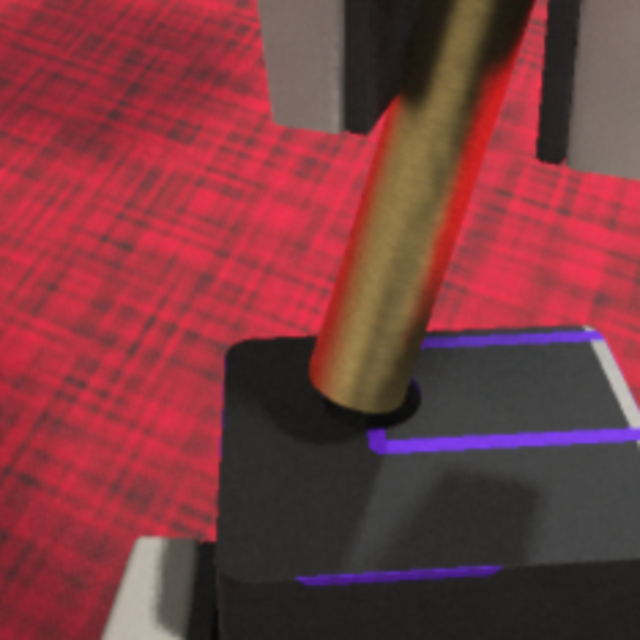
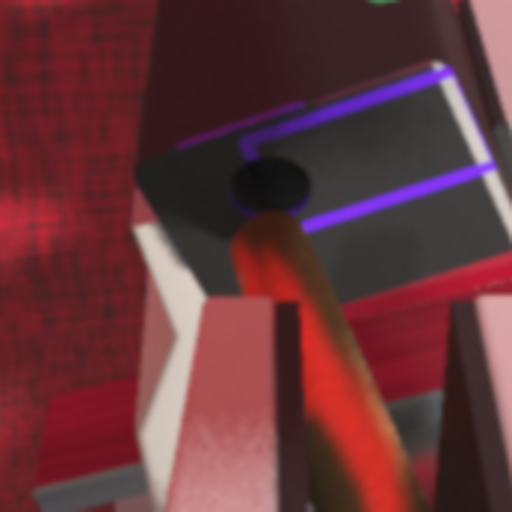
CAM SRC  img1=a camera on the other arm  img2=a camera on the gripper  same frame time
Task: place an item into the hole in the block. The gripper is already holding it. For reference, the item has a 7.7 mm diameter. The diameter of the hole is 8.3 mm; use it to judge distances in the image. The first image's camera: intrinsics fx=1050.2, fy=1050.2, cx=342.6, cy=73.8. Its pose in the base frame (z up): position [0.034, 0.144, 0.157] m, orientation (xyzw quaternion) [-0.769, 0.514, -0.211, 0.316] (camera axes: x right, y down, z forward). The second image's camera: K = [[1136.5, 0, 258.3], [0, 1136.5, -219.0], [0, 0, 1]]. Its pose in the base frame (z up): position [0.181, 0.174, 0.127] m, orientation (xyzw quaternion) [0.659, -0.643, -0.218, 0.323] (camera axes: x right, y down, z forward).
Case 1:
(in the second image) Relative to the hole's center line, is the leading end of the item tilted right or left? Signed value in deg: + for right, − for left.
-12.2
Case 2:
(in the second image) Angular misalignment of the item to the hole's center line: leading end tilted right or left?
Left
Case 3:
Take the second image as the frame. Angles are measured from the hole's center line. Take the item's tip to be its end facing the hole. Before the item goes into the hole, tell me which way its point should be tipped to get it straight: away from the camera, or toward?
Toward
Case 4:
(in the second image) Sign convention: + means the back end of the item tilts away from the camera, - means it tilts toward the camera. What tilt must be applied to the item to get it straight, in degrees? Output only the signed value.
+13.3
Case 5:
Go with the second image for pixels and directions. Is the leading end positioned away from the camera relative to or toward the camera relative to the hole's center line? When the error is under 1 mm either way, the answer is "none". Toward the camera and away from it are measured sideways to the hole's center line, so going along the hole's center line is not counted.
Away
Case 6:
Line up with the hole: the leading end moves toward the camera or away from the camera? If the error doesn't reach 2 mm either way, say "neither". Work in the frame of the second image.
Toward
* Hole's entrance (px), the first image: [371, 394]
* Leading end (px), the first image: [356, 382]
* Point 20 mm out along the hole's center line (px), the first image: [374, 178]
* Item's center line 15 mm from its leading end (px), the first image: [412, 207]
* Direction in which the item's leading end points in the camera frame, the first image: [-0.27, 0.93, 0.23]
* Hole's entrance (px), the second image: [270, 188]
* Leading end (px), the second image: [269, 247]
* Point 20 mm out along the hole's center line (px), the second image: [273, 364]
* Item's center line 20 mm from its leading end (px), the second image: [324, 389]
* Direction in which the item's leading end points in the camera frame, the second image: [-0.21, -0.18, 0.96]
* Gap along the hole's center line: 4.0 mm
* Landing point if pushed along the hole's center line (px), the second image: [269, 216]
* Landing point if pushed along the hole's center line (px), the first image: [356, 423]
